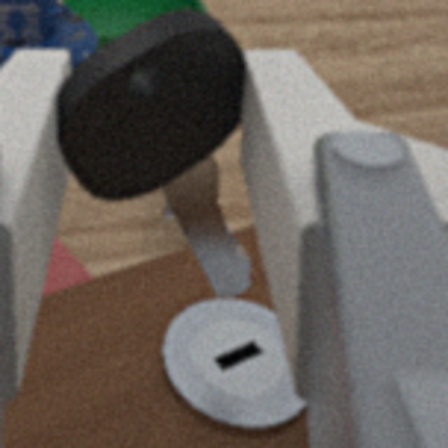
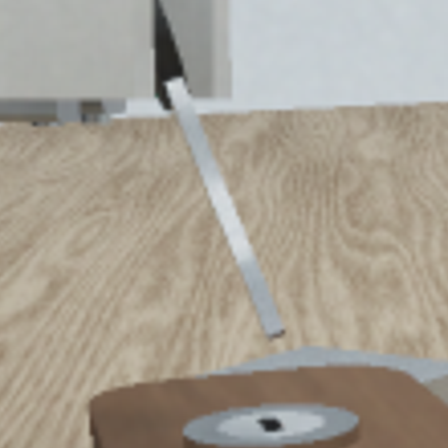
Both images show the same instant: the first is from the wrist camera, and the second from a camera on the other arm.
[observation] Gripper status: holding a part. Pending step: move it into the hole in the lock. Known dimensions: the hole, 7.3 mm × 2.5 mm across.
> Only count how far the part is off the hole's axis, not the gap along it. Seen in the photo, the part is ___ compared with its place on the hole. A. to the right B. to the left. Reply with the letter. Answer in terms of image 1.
B
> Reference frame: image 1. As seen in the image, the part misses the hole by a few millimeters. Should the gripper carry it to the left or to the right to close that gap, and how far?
To the right, 1.0 mm
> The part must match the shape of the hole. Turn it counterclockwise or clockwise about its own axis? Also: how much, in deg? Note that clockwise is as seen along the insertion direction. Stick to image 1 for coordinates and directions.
5 degrees counterclockwise
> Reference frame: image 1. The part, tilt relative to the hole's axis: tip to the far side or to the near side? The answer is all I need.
far side
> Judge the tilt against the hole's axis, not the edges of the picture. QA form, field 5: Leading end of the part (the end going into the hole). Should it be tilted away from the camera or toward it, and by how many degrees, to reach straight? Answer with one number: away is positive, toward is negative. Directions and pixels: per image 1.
-32°
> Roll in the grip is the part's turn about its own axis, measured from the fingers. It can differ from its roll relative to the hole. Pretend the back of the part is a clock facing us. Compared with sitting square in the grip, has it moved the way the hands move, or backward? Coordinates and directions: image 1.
It has moved backward, 28°.
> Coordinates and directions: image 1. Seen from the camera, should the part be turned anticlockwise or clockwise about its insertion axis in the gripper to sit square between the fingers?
Clockwise
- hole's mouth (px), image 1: (238, 355)
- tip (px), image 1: (239, 283)
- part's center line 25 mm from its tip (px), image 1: (198, 197)
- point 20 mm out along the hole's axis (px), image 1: (253, 230)
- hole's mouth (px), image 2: (271, 424)
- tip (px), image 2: (276, 335)
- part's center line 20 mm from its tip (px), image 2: (216, 190)
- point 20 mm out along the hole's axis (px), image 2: (260, 258)
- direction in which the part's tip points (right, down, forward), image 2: [0.38, 0.90, -0.22]
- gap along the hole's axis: 10.7 mm
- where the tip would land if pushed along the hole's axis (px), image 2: (281, 423)
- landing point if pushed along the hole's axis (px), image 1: (232, 349)
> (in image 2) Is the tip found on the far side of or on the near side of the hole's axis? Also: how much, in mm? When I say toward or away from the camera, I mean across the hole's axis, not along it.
0.3 mm to the far side
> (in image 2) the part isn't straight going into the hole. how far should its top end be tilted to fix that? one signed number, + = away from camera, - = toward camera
-30°
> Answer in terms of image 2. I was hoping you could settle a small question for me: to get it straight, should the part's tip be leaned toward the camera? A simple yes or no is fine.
No
